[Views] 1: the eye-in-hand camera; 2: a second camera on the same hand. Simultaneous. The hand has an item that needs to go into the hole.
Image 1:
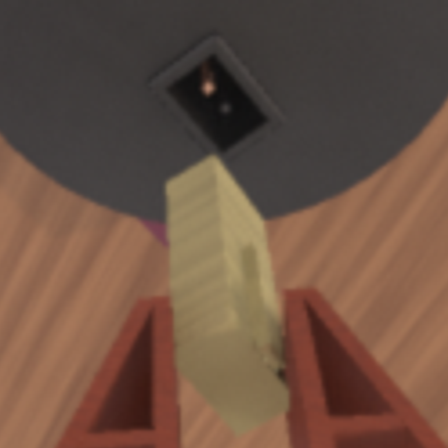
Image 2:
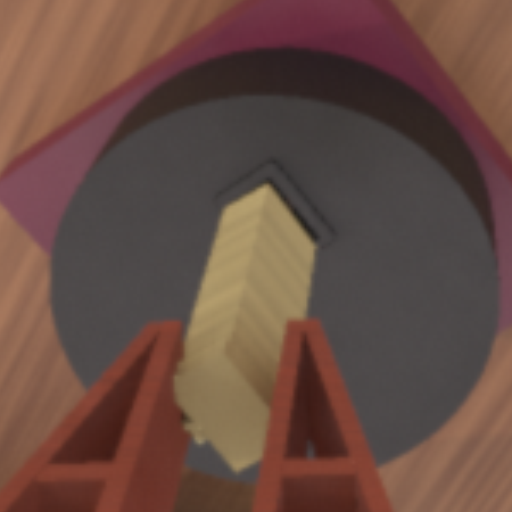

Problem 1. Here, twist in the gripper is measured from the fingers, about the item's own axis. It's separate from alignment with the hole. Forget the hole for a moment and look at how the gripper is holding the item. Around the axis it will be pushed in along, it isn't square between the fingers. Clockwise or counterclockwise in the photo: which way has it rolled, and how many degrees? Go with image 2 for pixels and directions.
counterclockwise, 31 degrees

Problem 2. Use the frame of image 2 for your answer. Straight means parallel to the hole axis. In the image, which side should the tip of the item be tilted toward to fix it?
Right

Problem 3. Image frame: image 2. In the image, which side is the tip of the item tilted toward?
Left

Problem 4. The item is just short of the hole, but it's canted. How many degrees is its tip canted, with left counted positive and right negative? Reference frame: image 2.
+2°

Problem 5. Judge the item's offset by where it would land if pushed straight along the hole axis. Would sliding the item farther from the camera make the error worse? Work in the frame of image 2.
No

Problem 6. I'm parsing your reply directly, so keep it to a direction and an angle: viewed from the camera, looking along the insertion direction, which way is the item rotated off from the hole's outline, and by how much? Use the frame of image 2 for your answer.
clockwise 4°

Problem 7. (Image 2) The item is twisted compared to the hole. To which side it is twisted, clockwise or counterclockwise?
Clockwise
